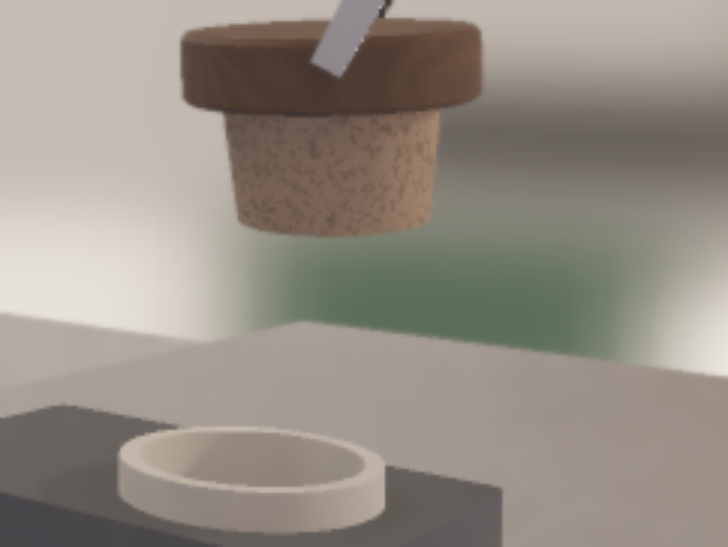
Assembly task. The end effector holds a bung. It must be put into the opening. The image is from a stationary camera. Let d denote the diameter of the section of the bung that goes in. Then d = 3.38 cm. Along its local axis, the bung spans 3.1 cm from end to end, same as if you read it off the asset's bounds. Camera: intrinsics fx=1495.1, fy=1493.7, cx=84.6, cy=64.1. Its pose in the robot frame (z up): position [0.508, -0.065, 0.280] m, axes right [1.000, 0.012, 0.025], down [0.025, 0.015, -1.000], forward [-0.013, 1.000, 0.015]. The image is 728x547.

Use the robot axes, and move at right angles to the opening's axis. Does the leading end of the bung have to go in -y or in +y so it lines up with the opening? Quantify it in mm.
10.7 mm -y
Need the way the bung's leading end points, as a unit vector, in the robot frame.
[0.06, 0.10, -0.99]
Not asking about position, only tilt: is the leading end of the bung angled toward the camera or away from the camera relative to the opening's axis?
Away
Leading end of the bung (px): (332, 217)
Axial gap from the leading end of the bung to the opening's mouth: 36.1 mm
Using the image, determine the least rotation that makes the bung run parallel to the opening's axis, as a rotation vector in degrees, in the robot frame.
[-6, 4, 0]
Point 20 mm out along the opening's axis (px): (254, 326)
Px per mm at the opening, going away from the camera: 1.6
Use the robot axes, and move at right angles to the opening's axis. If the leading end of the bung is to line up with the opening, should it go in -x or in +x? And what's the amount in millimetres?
13.3 mm -x
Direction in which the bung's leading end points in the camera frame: [0.04, 1.00, 0.09]
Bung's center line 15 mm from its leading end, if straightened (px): (334, 124)
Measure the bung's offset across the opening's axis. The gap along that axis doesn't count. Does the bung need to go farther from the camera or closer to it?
Closer to the camera, by 12.4 mm.
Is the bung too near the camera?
No
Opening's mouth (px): (251, 456)
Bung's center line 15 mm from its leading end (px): (330, 125)
